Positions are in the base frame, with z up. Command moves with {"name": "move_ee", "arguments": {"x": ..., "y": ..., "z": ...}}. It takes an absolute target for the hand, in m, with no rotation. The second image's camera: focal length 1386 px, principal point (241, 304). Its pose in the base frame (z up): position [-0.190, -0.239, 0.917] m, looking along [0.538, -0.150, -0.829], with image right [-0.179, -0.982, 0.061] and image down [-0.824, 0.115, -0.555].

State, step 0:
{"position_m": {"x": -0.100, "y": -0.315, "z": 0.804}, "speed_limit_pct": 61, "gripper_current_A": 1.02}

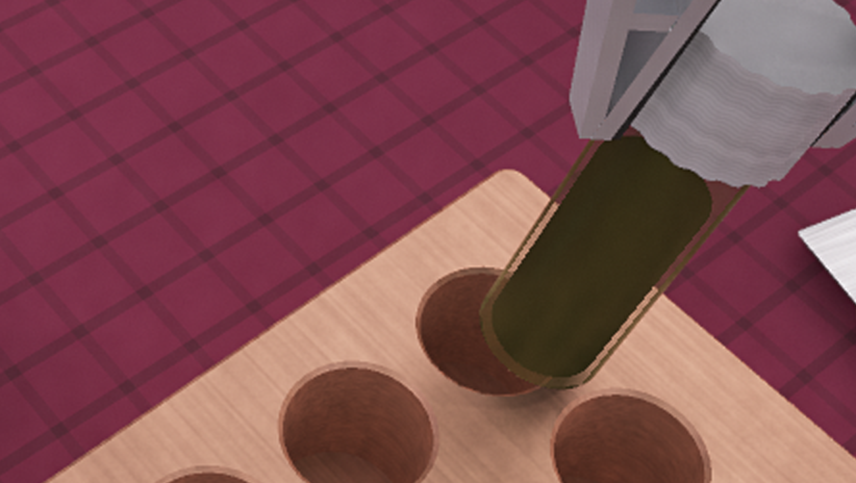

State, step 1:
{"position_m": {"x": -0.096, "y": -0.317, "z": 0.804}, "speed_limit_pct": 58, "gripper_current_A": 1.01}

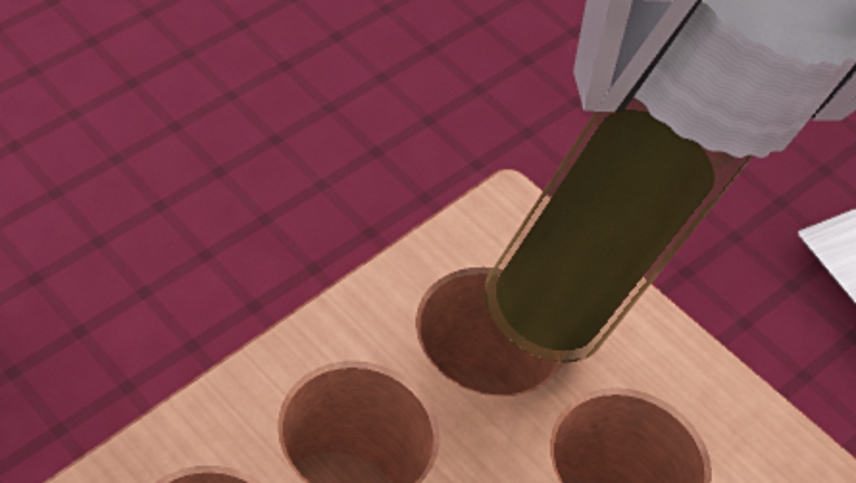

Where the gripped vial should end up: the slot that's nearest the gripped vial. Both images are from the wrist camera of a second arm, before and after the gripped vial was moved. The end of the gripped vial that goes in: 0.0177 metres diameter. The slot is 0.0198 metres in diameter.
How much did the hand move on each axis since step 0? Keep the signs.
{"x": 0.004, "y": -0.002, "z": 0.000}
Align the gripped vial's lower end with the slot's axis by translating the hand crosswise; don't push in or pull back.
{"name": "move_ee", "arguments": {"x": -0.095, "y": -0.311, "z": 0.804}}
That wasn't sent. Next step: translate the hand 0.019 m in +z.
{"name": "move_ee", "arguments": {"x": -0.096, "y": -0.317, "z": 0.823}}
